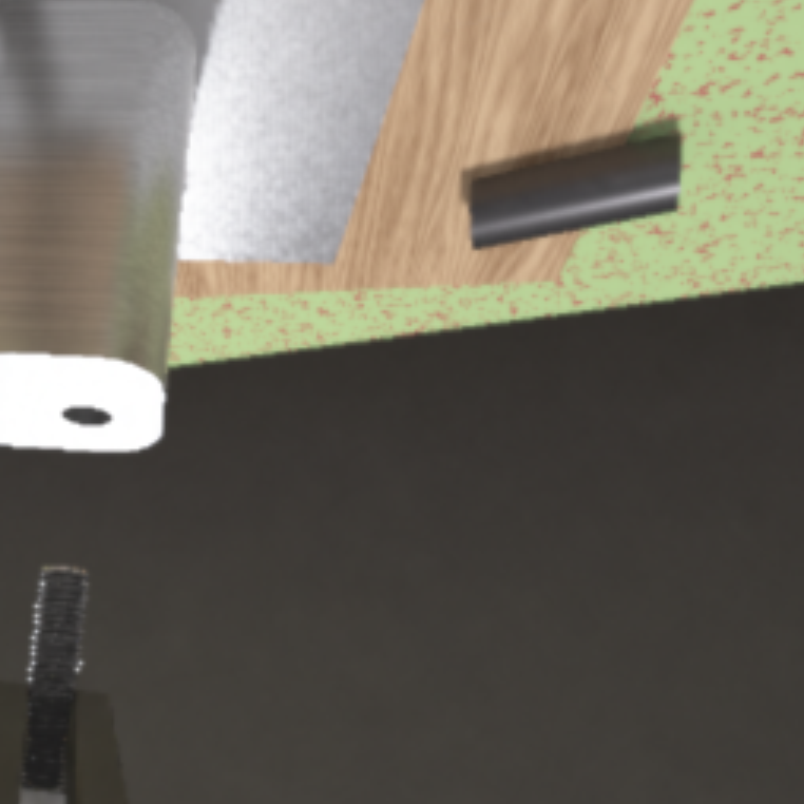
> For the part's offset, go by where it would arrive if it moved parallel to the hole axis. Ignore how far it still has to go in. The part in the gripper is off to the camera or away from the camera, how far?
Away from the camera, 12.1 mm.
